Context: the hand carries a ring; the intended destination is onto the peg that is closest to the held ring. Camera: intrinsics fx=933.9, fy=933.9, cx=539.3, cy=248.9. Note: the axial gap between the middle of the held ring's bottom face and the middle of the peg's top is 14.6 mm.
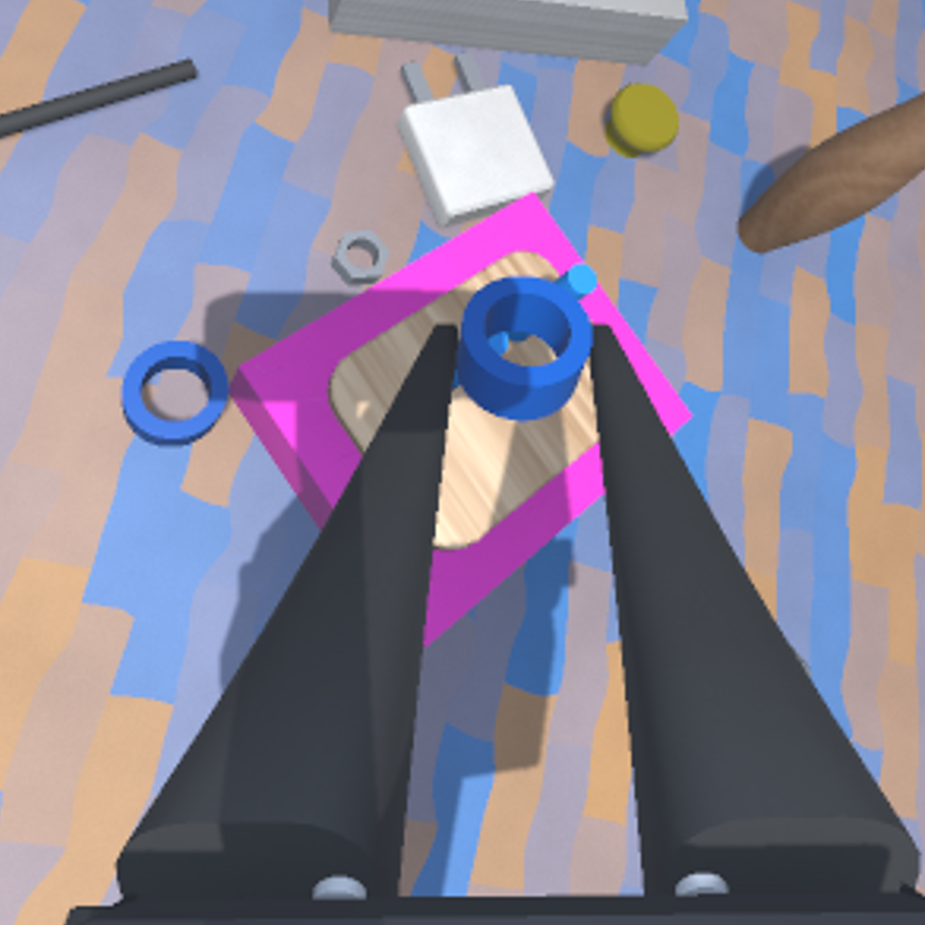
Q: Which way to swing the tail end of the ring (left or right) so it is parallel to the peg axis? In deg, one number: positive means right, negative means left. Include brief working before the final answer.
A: Leading end at (517, 365)
10 mm back along its center line: (524, 341)
If it were straight, that would be at (534, 354)
The difference has a component of 8.9 px left
At about 4.31 px/mm, that's 8.9 / 4.31 = 2.1 mm
Its tail end leans asin(2.1 / 10) = 12° that way, so its leading end points right
Answer: 12
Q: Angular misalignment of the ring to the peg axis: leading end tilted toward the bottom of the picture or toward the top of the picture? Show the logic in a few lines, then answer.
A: Leading end at (517, 365)
10 mm back along its center line: (524, 341)
If it were straight, that would be at (534, 354)
The difference has a component of 12.9 px toward the top of the picture
At about 4.46 px/mm, that's 12.9 / 4.46 = 2.9 mm
Its tail end leans asin(2.9 / 10) = 17° that way, so its leading end points toward the bottom of the picture
Answer: Down
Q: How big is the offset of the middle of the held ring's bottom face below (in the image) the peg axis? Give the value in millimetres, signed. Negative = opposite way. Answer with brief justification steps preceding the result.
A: Leading end at (517, 365), peg at (492, 340)
Gap along the axis ≈ 14.6 mm
Pushed straight on, it lands at (495, 380)
Its miss has a component of 39.3 px toward the bottom of the picture
Scale that way ≈ 4.04 px/mm
Offset = 39.3 / 4.04 = 9.7 mm
Answer: 9.7
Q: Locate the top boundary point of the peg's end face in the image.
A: (492, 324)
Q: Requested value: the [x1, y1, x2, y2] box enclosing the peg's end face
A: [476, 324, 508, 357]
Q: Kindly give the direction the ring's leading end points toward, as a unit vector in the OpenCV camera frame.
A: [-0.16, 0.62, 0.77]
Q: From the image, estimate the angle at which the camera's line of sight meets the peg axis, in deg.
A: 25 degrees
